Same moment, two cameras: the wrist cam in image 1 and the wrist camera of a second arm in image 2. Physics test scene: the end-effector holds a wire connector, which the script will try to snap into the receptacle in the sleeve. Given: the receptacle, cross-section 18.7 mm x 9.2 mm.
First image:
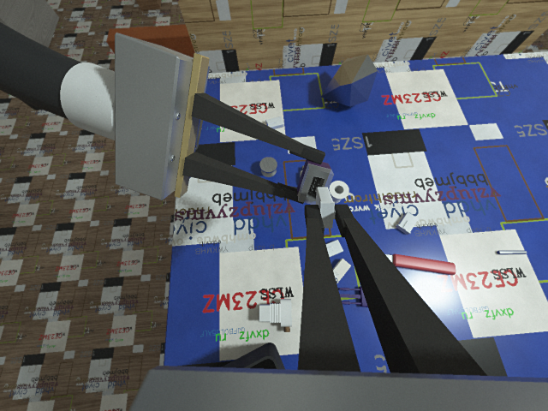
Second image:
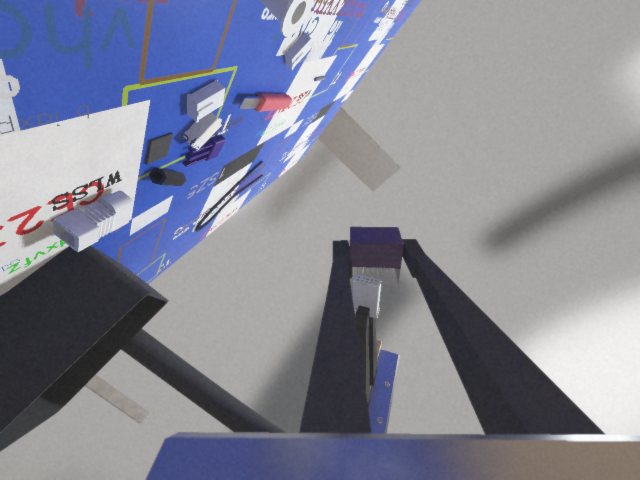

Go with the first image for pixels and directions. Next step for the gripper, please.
Turn the wire connector 16° clockwise, as seen from its rear end. Move the wire connector 2.5 mm to the left and 4.8 mm toward the viewer. Then push it straight in.
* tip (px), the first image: (321, 197)
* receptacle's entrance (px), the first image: (315, 188)
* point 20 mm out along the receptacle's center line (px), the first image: (318, 199)
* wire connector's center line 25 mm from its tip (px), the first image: (326, 213)
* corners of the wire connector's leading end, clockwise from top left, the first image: (316, 187), (327, 186), (326, 207), (315, 207)
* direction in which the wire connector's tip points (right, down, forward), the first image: [0.06, -0.47, 0.88]
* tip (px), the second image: (367, 280)
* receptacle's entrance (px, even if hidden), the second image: (372, 273)
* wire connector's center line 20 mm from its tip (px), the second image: (365, 302)
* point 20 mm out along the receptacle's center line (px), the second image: (370, 297)
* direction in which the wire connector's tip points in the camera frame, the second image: [-0.04, -0.86, -0.51]
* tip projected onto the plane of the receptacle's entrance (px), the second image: (367, 269)
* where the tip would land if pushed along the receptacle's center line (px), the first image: (320, 192)
